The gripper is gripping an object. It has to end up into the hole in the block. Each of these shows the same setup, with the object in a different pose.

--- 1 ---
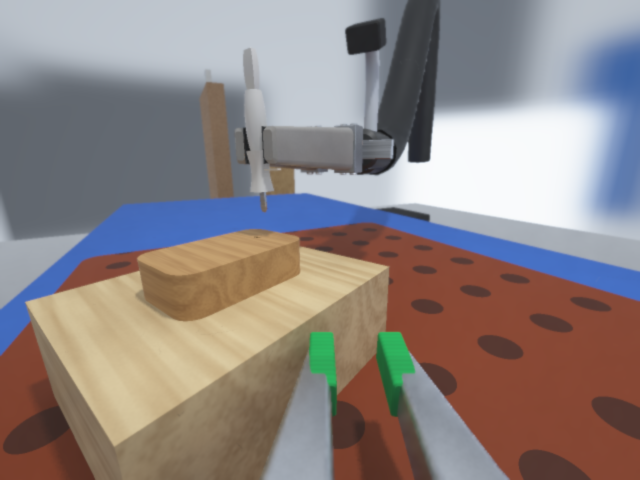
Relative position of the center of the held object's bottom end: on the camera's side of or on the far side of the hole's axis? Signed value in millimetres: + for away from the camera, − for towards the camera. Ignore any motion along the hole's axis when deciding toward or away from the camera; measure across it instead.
3.3
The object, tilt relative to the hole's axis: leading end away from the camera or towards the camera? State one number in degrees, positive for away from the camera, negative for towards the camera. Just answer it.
-1
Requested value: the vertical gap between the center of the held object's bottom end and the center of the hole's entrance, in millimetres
12.8 mm

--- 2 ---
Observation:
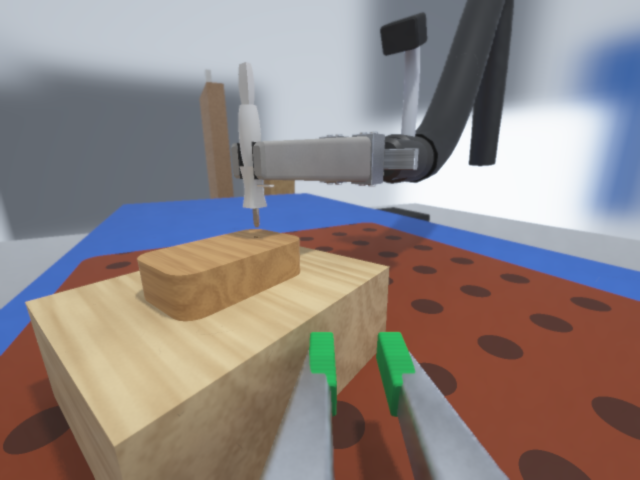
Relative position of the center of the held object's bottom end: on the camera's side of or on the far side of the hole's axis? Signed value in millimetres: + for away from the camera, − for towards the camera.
0.0
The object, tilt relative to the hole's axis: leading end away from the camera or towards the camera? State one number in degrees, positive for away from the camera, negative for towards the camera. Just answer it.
0
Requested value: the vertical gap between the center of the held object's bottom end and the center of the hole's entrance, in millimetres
5.4 mm

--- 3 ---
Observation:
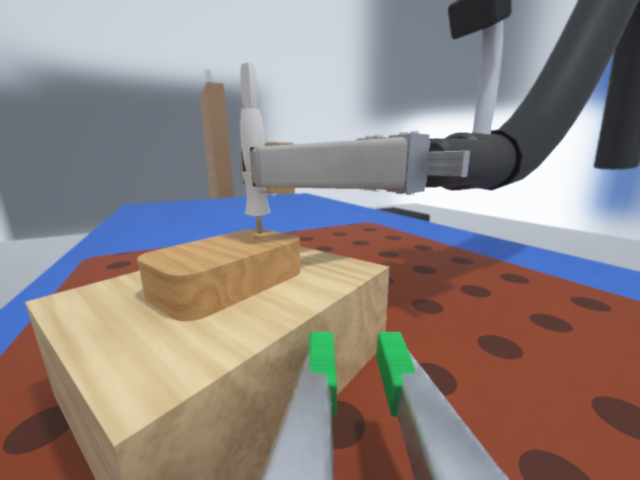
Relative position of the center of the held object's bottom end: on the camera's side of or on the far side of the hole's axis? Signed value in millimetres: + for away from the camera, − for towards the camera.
-4.0
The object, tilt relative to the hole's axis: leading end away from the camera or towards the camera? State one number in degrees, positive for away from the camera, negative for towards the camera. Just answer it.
4
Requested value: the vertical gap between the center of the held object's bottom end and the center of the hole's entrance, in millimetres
2.9 mm

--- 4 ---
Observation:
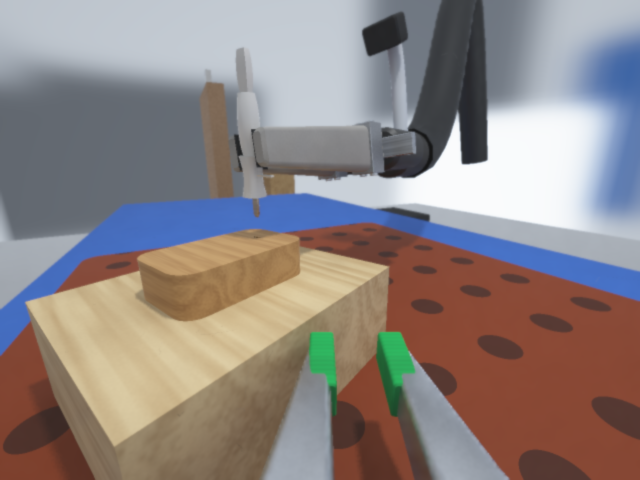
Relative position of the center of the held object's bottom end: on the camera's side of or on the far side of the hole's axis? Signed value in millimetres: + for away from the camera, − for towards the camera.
1.9
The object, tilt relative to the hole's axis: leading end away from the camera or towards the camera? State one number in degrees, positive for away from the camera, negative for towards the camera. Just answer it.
4
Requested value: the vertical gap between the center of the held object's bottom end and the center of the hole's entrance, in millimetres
10.6 mm

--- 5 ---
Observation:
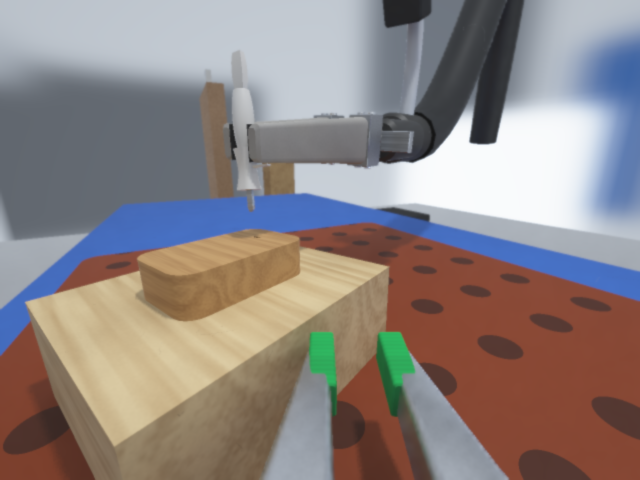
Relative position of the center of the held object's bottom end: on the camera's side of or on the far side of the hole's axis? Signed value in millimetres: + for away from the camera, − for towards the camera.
-1.6
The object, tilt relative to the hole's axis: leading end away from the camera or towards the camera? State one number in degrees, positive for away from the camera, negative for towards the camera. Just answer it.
-9
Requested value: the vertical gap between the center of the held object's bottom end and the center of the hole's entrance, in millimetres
14.1 mm
